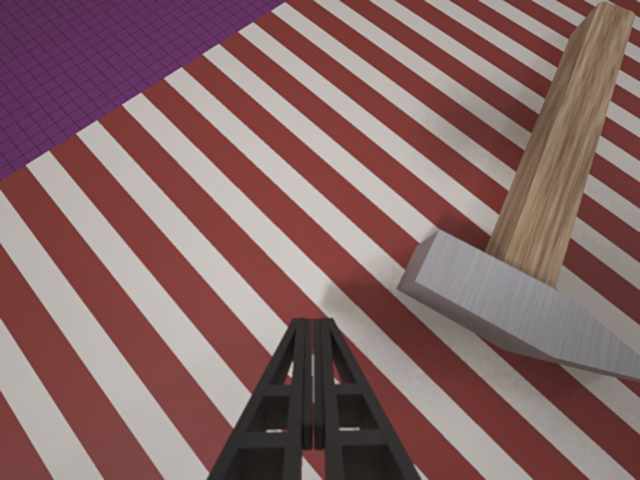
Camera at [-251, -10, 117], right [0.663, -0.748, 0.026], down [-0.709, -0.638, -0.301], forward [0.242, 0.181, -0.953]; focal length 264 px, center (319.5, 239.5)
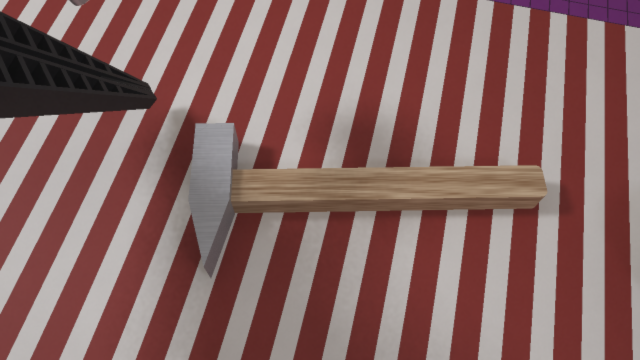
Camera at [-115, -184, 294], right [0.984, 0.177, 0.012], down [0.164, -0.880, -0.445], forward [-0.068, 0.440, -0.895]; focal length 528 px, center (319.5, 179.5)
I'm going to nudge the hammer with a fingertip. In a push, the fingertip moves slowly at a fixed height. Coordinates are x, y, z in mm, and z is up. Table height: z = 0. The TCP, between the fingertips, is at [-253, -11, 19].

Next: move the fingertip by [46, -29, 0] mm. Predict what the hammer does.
It slides, and turns clockwise by about 10° (seen from above).
